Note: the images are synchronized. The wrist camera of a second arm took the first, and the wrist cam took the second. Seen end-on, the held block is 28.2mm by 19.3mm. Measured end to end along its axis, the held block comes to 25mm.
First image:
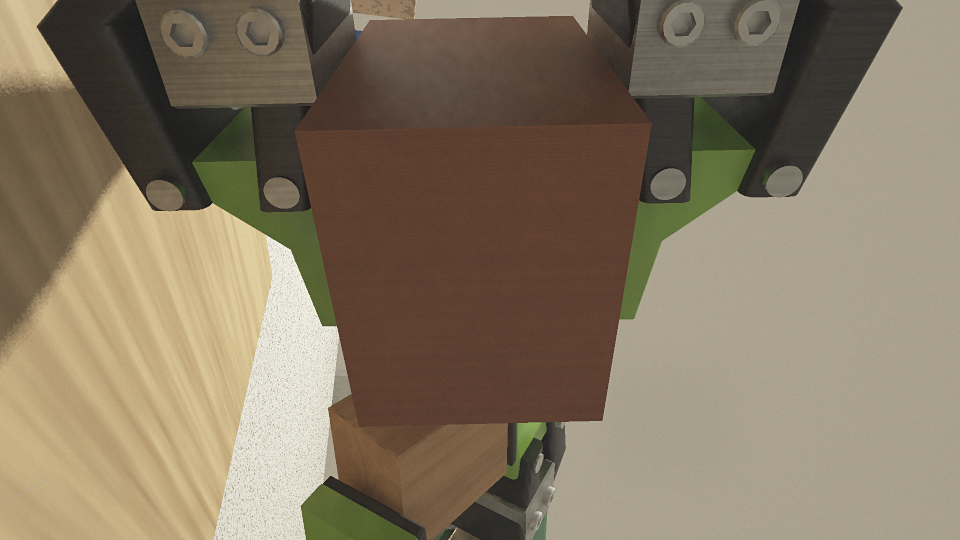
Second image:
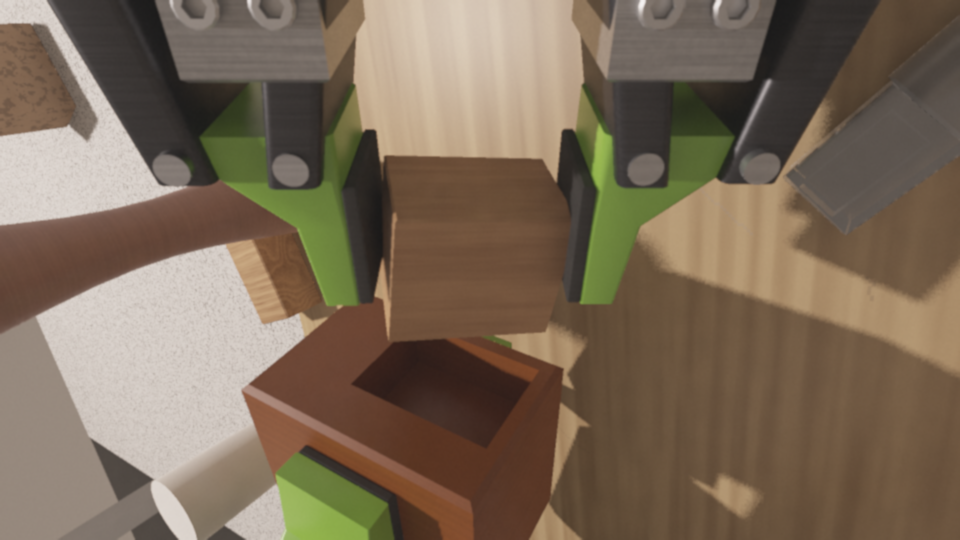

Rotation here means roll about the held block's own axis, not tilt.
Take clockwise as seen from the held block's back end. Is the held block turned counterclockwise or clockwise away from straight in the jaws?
Counterclockwise

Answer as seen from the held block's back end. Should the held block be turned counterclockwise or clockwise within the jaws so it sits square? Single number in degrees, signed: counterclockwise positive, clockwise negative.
-11

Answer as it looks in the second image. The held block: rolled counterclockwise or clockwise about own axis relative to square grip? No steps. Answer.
Counterclockwise

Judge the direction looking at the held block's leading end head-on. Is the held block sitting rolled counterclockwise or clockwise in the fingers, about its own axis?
Clockwise
